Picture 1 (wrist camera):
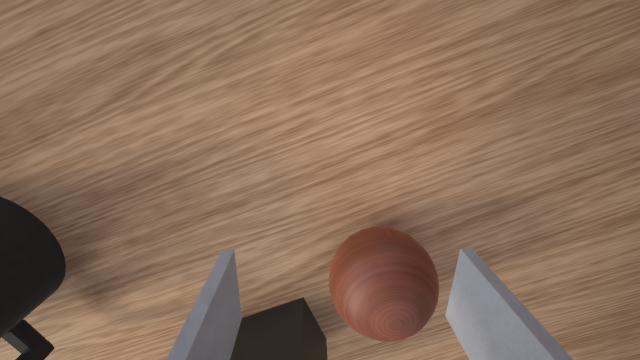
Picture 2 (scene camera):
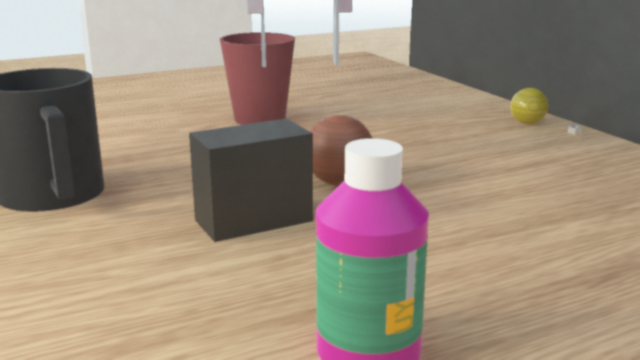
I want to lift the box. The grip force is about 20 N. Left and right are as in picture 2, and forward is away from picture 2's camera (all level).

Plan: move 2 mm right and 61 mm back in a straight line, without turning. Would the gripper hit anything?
No
